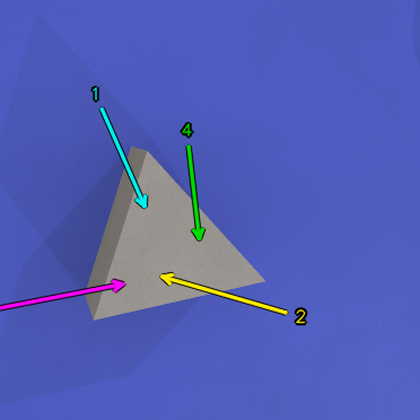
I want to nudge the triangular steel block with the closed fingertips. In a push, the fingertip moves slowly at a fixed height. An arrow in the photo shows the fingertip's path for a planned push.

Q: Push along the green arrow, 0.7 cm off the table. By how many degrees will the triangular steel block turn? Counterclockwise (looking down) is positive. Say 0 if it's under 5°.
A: -19
